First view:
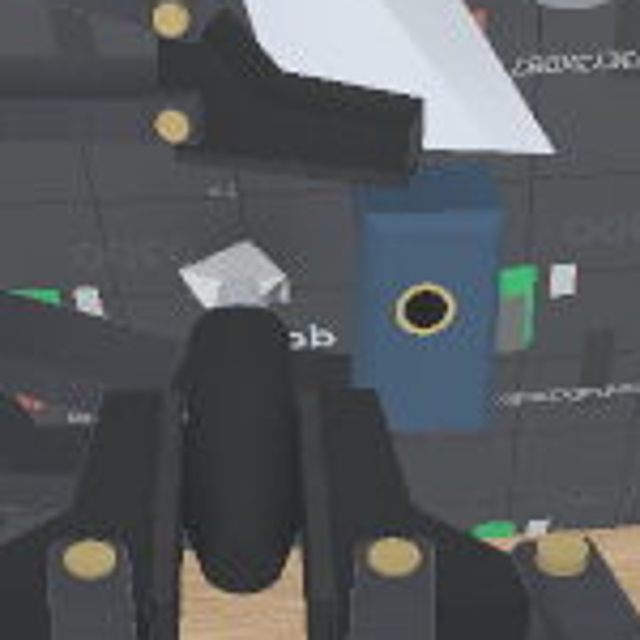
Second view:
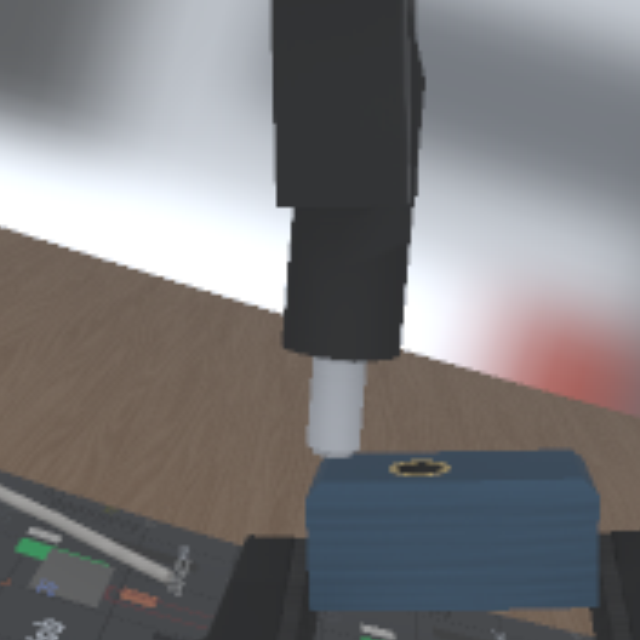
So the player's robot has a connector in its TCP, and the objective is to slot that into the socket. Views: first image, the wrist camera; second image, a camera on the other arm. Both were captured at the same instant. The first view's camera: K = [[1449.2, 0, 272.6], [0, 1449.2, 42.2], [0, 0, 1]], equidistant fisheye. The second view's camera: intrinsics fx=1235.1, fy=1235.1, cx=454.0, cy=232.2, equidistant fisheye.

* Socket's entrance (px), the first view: (425, 309)
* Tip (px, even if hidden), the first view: (239, 289)
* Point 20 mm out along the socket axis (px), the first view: (444, 396)
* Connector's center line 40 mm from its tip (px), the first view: (241, 524)
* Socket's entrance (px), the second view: (419, 468)
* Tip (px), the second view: (332, 453)
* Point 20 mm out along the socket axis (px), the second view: (416, 309)
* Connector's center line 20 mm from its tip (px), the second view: (348, 262)
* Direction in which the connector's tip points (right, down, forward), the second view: [-0.09, 0.99, 0.06]
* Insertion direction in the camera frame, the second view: [0.01, 1.00, 0.07]
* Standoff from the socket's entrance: 8.1 mm
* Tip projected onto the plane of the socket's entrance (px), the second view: (335, 526)
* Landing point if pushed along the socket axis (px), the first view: (238, 257)
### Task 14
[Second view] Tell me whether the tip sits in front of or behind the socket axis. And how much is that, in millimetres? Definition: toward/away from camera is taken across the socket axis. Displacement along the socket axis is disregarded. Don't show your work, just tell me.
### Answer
In front, 23.7 mm
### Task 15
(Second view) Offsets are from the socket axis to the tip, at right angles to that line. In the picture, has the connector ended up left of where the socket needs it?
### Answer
Yes
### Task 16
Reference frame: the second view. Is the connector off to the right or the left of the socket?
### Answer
It's off to the left.
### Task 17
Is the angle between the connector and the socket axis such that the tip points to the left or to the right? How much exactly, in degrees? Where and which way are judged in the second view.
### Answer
Left, 6°
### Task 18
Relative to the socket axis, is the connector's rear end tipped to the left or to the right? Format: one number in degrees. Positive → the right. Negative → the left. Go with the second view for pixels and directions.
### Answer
6
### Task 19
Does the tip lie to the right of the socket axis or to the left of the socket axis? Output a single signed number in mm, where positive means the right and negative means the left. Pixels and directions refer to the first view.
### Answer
-23.1
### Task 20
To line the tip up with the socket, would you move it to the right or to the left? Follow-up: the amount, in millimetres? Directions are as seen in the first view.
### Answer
Right, 23.1 mm
